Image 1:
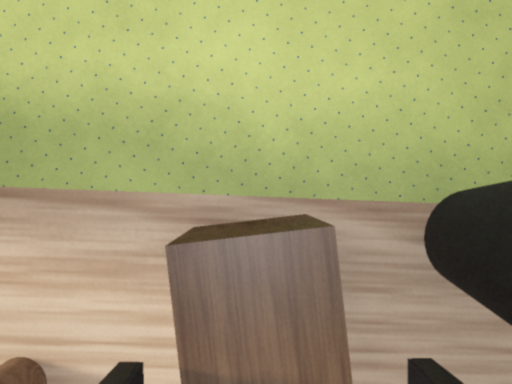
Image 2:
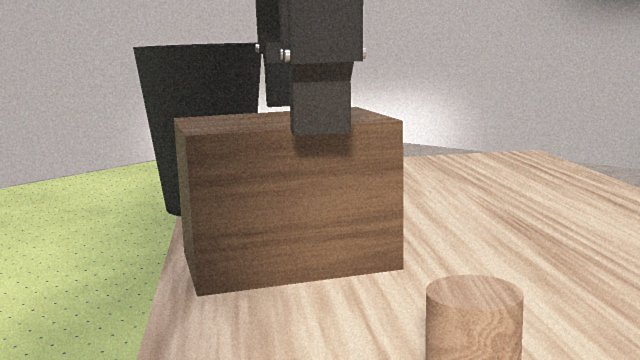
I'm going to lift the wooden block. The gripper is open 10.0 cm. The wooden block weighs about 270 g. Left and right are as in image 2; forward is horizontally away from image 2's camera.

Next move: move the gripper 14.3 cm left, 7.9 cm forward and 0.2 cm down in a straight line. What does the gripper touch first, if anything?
The cup
